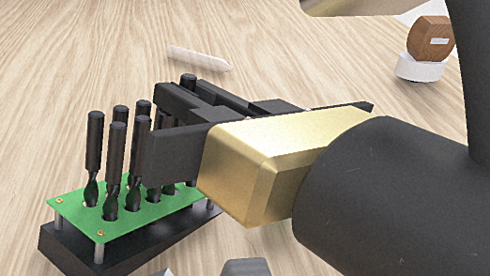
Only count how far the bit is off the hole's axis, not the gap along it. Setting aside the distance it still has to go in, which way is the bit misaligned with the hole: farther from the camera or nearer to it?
Nearer
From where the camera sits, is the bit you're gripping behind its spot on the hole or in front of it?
In front
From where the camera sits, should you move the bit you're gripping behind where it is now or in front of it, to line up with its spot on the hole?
Behind
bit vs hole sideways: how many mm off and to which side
2.7 mm, left
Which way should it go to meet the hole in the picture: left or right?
Right
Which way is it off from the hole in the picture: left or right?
Left
